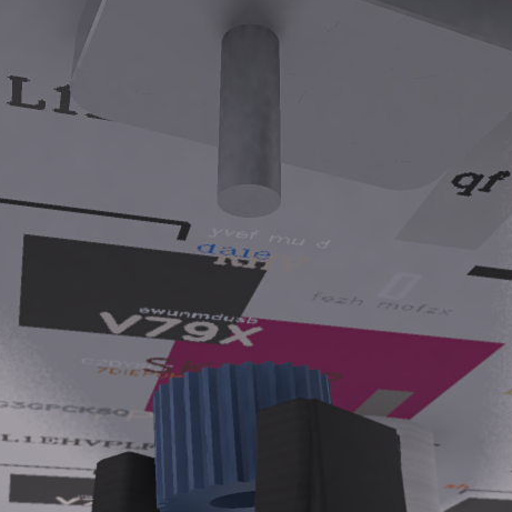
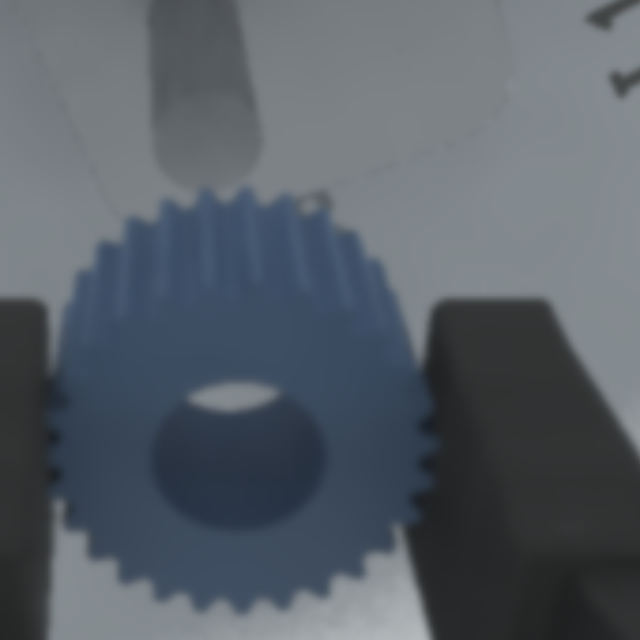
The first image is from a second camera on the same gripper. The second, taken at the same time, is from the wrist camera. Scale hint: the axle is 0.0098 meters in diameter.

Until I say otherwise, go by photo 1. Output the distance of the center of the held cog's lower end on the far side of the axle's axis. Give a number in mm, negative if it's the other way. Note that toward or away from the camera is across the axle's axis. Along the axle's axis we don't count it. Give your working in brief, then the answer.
Photo 1: leading end at (241, 391), axle at (249, 201)
Photo 2: leading end at (230, 344), axle at (207, 143)
Let g be the gap along the axis, d the offset away from photo 1's camera, and s the offset to the right in photo 1
s ≈ -0.7 mm
In photo 1 it looks 25.6 mm out along the axis: 0.85 g + 0.52 d = 25.6
In photo 2 it looks 0.0 mm across the axis (right is positive): 0.81 d - 0.59 s = 0.0
Solving: g = 30.4 mm, d = -0.5 mm
Final answer: -0.5
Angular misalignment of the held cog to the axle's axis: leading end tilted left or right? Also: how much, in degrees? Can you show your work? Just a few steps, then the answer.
Leading end at (241, 391)
10 mm back along its center line: (247, 464)
If it were straight, that would be at (241, 464)
The difference has a component of 6.7 px right
At about 7.69 px/mm, that's 6.7 / 7.69 = 0.9 mm
Its back end leans asin(0.9 / 10) = 5° that way, so its leading end points left
Final answer: Left, 5°
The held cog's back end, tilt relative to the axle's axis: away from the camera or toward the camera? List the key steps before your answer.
Leading end at (241, 391)
10 mm back along its center line: (247, 464)
If it were straight, that would be at (241, 464)
The difference has a component of 0.8 px away from the camera
At about 2.06 px/mm, that's 0.8 / 2.06 = 0.4 mm
Its back end leans asin(0.4 / 10) = 2° that way, so its leading end points toward the camera
Final answer: Away
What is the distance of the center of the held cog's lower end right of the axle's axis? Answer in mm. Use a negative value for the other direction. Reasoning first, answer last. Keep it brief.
Leading end at (241, 391), axle at (249, 201)
Gap along the axis ≈ 30.4 mm
Pushed straight on, it lands at (244, 199)
Its miss has a component of 4.8 px left
Scale that way ≈ 6.6 px/mm
Offset = 4.8 / 6.6 = 0.7 mm
Final answer: -0.7
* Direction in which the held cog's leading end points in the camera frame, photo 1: [-0.11, -0.89, 0.44]
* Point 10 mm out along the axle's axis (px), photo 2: (213, 196)
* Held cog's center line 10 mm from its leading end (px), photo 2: (235, 420)
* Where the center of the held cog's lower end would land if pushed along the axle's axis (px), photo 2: (208, 153)
